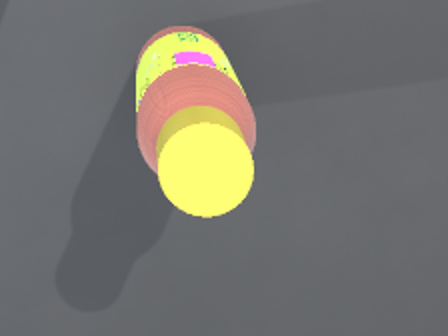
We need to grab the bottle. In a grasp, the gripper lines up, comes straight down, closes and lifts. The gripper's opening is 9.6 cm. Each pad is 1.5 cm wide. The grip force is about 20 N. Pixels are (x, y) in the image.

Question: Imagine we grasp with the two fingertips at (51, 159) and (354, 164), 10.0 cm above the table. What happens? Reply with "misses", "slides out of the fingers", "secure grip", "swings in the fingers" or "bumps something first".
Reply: secure grip
